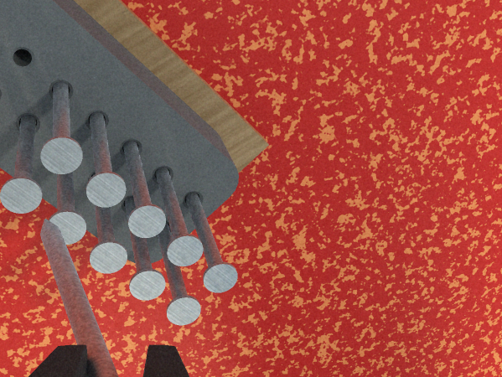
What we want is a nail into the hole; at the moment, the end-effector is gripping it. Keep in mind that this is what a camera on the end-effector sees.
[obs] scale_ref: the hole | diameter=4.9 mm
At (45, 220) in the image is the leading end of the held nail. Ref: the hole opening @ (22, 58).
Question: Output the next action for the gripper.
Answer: Tilt the nail's rear end 10 deg left and 5 deg away from the camera, pivoting on its tip. Shift the nail 0.0083 m left and 0.0196 m toward the camera. Then guide it straight in.

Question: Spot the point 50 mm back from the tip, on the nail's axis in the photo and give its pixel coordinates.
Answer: (98, 363)

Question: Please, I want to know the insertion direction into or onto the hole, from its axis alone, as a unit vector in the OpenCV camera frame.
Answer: [-0.22, -0.43, 0.88]

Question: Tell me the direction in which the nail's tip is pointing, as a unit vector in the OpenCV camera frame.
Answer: [-0.39, -0.35, 0.85]

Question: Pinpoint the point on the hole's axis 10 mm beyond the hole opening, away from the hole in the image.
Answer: (20, 71)

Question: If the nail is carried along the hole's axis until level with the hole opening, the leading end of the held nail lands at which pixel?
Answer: (48, 127)
